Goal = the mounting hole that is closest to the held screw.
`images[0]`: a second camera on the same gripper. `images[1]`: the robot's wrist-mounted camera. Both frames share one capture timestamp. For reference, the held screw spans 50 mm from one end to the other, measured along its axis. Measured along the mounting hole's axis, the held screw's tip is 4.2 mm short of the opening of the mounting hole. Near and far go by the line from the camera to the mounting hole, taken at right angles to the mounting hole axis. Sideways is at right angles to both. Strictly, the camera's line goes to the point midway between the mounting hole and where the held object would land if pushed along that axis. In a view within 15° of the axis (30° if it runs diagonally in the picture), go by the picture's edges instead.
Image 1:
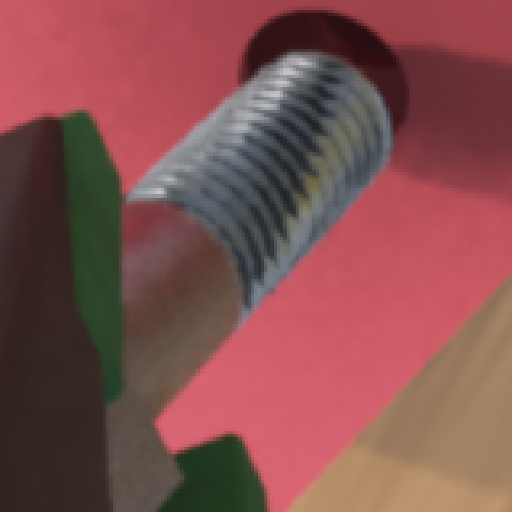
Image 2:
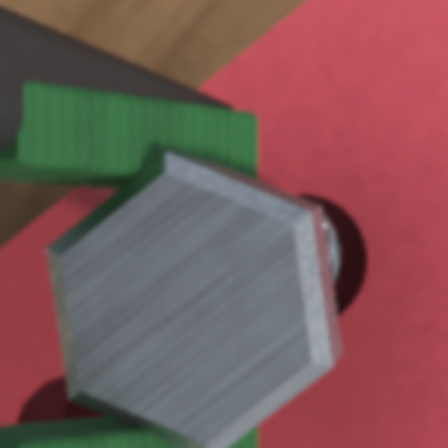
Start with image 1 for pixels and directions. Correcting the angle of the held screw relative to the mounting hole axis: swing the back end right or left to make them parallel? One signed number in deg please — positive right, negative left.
+8
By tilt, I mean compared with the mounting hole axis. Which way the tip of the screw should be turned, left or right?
It should be turned to the left.
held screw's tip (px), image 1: (321, 121)
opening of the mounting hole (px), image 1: (322, 89)
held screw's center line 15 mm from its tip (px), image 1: (231, 211)
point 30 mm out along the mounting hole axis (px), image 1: (187, 310)
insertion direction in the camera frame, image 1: [0.40, -0.56, 0.72]
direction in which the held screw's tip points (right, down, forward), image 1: [0.52, -0.49, 0.70]
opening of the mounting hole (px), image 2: (301, 260)
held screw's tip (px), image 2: (280, 253)
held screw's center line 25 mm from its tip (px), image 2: (241, 276)
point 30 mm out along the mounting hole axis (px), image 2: (220, 252)
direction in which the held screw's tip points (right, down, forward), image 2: [0.10, -0.10, 0.99]
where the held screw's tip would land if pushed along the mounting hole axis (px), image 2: (290, 254)
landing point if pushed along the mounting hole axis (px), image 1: (337, 94)
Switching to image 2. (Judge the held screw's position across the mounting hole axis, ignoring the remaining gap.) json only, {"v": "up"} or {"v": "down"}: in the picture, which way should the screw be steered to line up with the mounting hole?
{"v": "down"}
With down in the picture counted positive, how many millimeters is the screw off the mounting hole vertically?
-0.7 mm
